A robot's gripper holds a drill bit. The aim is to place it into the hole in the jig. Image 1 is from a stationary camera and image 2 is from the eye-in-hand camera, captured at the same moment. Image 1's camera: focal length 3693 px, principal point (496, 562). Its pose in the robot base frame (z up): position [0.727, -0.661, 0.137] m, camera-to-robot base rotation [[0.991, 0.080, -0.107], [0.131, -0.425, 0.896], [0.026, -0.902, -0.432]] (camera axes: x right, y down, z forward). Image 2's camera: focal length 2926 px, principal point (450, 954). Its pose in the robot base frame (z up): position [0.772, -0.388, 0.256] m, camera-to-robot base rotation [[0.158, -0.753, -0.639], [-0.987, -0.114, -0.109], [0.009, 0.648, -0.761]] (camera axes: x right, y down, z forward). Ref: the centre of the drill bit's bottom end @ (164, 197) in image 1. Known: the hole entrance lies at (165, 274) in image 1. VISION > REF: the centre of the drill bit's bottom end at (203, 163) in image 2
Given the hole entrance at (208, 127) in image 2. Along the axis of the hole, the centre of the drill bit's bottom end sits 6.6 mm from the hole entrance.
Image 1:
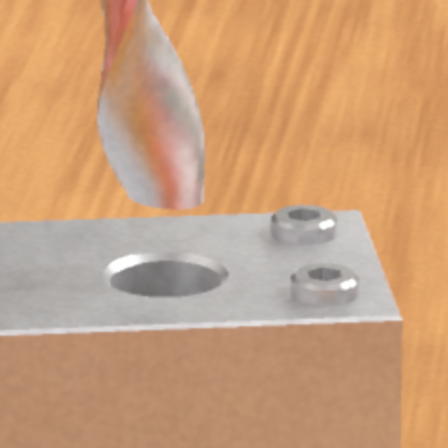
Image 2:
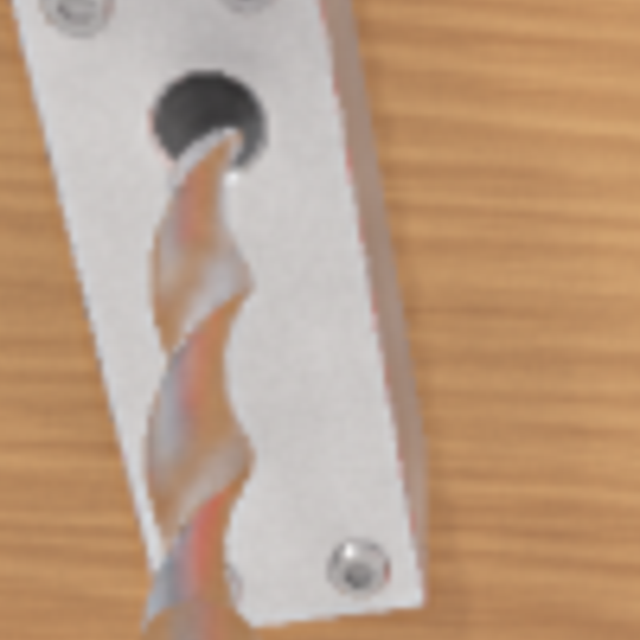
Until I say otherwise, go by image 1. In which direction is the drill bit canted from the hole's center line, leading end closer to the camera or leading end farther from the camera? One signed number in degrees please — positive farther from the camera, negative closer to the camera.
2
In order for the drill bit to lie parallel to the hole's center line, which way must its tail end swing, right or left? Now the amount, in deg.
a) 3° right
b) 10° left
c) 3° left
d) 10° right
d
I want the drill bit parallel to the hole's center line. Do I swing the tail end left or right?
Right
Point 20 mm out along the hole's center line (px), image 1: (162, 36)
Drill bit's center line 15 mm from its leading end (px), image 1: (128, 21)
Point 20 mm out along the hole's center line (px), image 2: (194, 240)
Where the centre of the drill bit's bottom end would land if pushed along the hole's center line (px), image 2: (208, 127)
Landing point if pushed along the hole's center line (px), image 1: (165, 274)
